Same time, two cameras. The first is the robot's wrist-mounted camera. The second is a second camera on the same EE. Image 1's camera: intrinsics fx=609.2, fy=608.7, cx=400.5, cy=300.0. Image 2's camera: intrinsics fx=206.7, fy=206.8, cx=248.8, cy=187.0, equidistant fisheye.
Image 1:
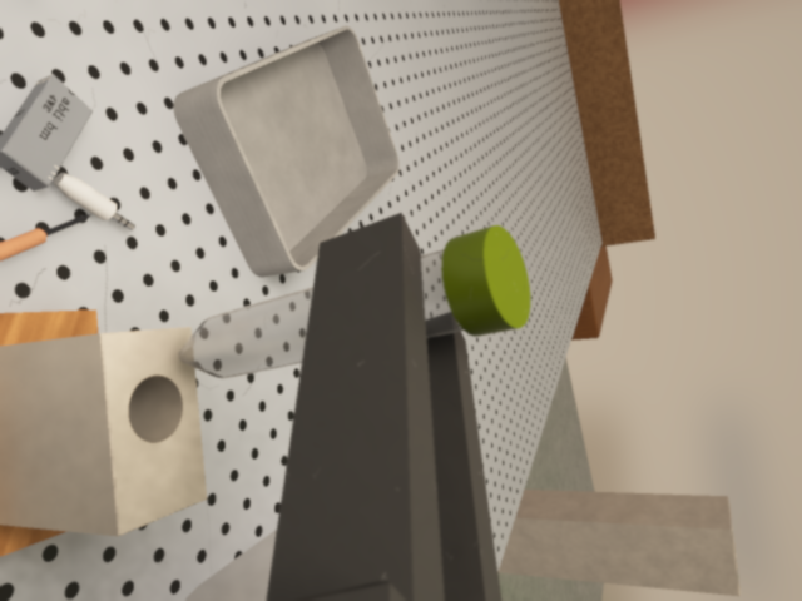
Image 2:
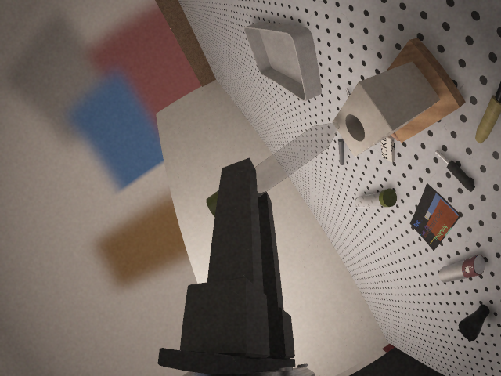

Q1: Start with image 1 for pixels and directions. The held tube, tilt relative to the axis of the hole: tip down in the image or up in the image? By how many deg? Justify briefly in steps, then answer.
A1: Tip at (185, 355)
50 mm back along its center line: (291, 329)
If it were straight, that would be at (304, 344)
The difference has a component of 14.9 px up in the image
At about 3.33 px/mm, that's 14.9 / 3.33 = 4.5 mm
Its tail end leans asin(4.5 / 50) = 5° that way, so its tip points down in the image
=> down, 5°

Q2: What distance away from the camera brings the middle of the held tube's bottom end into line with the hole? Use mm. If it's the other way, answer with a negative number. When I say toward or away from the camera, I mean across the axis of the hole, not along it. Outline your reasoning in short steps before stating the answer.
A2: Image 1: tip at (185, 355), hole at (156, 408)
Image 2: tip at (337, 124), hole at (354, 128)
Let g be the gap along the axis, d the offset away from image 1's camera, and s the offset downward in image 1
s ≈ -16.9 mm
In image 1 it looks 8.5 mm out along the axis: 0.65 g + 0.76 d + 0.05 s = 8.5
In image 2 it looks -9.0 mm across the axis (down is positive): -1.0 d - 0.07 s = -9.0
Solving: g = 2.5 mm, d = 10.2 mm
=> -10.2

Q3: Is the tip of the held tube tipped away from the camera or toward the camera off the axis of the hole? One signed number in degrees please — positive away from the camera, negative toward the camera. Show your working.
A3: Tip at (185, 355)
50 mm back along its center line: (291, 329)
If it were straight, that would be at (304, 344)
The difference has a component of 11.0 px toward the camera
At about 2.04 px/mm, that's 11.0 / 2.04 = 5.4 mm
Its tail end leans asin(5.4 / 50) = 6° that way, so its tip points away from the camera
=> +6

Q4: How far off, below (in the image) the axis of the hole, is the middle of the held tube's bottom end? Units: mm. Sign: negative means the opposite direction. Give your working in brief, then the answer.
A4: Tip at (185, 355), hole at (156, 408)
Gap along the axis ≈ 2.3 mm
Pushed straight in, it lands at (180, 356)
Its miss has a component of 51.0 px up in the image
Scale that way ≈ 3.02 px/mm
Offset = 51.0 / 3.02 = 16.9 mm
=> -16.9
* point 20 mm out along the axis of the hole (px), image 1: (202, 406)
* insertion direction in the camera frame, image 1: [-0.88, 0.11, 0.45]
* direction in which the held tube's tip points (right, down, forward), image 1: [-0.82, 0.20, 0.53]
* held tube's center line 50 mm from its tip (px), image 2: (289, 159)
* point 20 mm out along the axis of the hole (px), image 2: (334, 139)
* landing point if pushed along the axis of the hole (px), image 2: (339, 123)
